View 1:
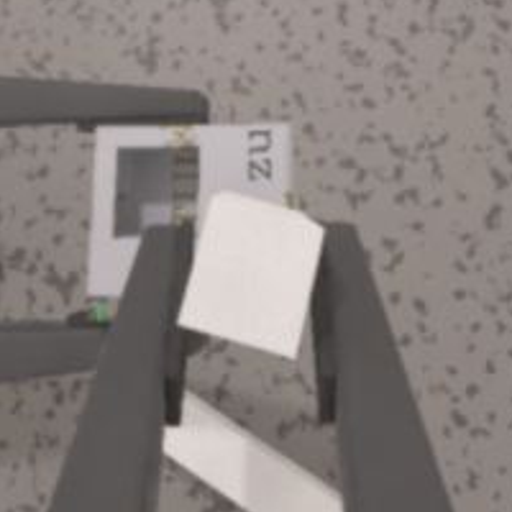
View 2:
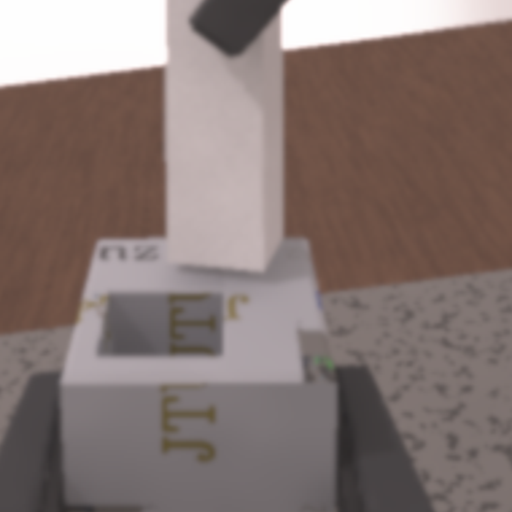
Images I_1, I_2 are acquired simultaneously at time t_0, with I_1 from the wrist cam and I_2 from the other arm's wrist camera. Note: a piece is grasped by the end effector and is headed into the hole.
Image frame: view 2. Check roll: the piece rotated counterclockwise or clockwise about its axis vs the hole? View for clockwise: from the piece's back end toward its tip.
Clockwise

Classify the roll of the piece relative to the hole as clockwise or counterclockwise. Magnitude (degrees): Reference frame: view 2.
Clockwise, 15°

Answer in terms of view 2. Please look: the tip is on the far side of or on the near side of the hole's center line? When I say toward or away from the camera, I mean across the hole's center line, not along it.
Far side

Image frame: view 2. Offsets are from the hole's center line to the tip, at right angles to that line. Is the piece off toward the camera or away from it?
away

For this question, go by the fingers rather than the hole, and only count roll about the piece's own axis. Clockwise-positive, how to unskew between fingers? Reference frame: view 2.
-15°

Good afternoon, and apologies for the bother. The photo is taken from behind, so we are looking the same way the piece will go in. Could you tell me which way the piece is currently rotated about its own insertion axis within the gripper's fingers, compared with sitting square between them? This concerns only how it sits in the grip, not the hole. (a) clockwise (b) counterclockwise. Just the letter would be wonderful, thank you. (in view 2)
a

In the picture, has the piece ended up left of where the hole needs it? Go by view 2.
No

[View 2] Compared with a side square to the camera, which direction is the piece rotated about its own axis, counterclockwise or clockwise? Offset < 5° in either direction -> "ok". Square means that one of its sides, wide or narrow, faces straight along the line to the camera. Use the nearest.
Clockwise

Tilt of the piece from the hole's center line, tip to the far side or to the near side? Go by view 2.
Near side

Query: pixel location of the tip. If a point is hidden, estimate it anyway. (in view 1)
(251, 242)

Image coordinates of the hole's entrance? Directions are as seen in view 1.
(156, 191)

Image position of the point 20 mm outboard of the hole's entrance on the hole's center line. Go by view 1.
(135, 193)

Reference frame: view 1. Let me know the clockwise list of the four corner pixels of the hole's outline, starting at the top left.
(117, 147), (199, 146), (197, 238), (112, 238)

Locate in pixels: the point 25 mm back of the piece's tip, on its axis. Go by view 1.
(252, 252)

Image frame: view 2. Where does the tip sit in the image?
(227, 249)

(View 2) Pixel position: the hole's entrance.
(163, 321)

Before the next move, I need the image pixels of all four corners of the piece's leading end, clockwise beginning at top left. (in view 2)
(195, 229), (283, 237), (263, 271), (167, 262)

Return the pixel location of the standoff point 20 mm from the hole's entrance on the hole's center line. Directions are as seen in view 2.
(161, 191)

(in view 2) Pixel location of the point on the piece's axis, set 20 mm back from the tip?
(226, 129)

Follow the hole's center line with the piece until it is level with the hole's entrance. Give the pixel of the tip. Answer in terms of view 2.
(227, 256)

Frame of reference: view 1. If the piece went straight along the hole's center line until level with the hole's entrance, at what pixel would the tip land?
(252, 242)
